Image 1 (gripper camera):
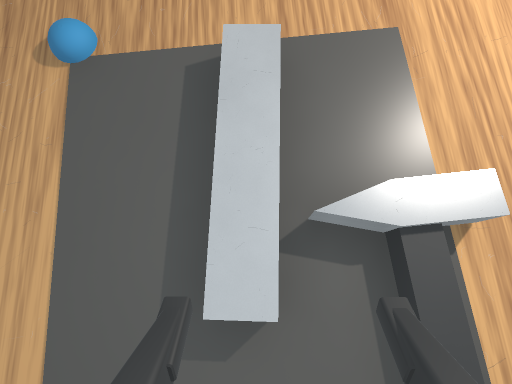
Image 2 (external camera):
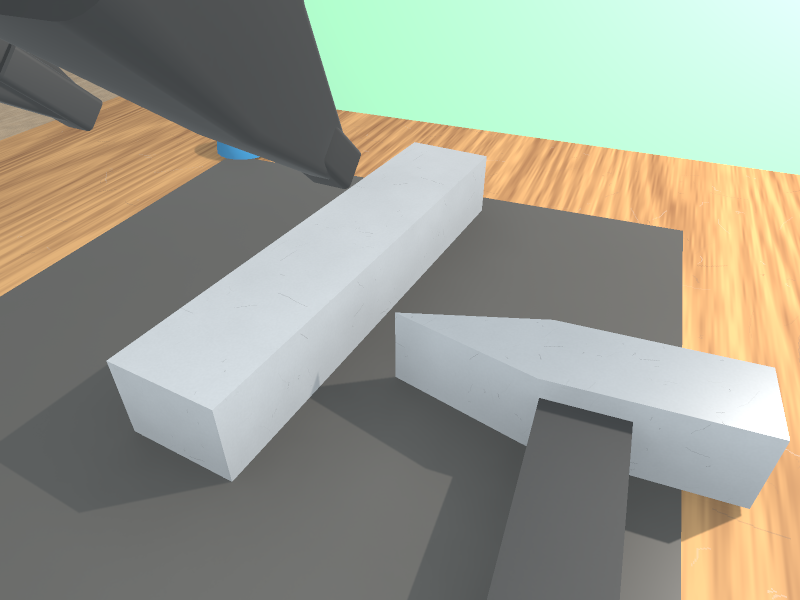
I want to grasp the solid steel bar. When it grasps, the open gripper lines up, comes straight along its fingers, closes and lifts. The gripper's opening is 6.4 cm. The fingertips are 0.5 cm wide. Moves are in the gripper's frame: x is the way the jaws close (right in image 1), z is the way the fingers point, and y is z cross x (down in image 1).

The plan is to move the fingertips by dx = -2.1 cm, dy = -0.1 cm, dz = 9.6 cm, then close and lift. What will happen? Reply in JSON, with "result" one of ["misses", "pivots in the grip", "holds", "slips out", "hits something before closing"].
{"result": "misses"}

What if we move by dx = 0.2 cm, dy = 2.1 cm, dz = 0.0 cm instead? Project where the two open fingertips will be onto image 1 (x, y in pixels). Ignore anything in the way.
(203, 340) and (371, 341)

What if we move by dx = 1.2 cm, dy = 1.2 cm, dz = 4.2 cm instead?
(237, 249) and (369, 249)
